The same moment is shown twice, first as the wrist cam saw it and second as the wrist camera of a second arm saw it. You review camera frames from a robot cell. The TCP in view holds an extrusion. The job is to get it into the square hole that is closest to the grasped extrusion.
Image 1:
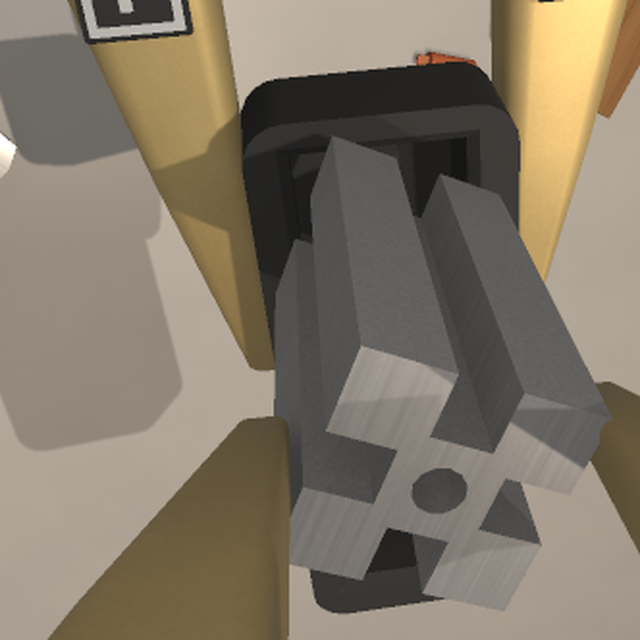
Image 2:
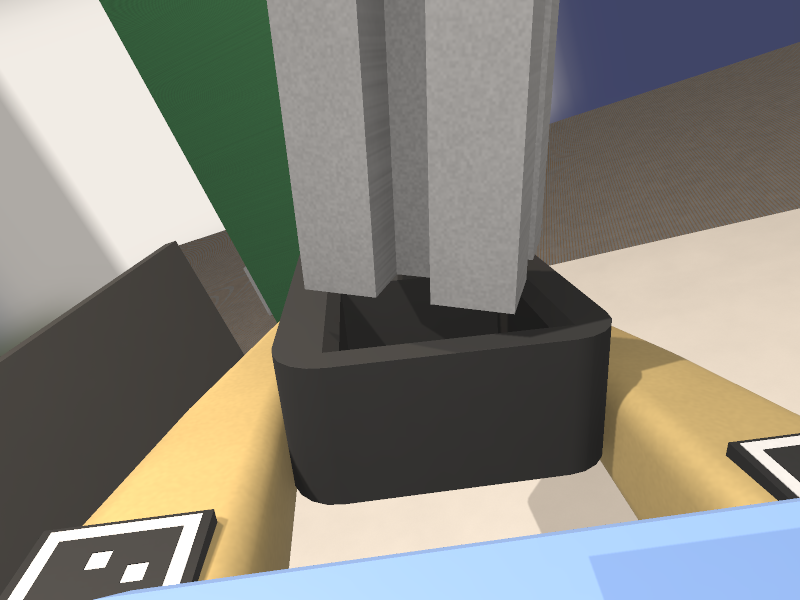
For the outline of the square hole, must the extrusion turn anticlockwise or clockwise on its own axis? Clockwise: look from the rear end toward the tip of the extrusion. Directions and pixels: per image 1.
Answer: anticlockwise
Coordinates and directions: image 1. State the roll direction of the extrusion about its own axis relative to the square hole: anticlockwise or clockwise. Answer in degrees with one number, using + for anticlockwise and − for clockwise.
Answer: -25
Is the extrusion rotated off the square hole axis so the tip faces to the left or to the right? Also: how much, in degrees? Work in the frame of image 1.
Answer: right, 1°
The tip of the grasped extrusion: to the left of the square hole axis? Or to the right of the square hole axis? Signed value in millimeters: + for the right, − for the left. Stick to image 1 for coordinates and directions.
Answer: -0.6
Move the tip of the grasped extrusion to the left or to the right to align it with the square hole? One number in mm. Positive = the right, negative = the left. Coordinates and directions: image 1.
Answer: +0.6
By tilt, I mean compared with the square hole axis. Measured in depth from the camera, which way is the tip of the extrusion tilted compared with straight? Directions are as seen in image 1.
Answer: Away from the camera
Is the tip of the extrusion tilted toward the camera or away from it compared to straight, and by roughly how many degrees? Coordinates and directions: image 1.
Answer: Away from the camera, 6°
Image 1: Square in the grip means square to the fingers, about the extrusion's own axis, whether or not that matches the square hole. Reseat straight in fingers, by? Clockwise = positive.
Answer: -25°
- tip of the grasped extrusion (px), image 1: [385, 245]
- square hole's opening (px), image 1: [386, 231]
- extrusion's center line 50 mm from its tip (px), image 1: [419, 398]
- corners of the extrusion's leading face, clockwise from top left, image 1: [332, 135], [499, 194], [433, 341], [275, 294]
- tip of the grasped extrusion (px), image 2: [433, 260]
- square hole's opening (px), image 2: [431, 295]
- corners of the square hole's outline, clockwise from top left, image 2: [339, 276], [497, 260], [555, 320], [337, 344]
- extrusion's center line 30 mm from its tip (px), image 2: [430, 53]
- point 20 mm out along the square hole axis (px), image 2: [423, 171]
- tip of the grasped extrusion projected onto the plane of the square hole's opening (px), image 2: [435, 295]
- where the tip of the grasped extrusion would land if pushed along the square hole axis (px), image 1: [381, 228]
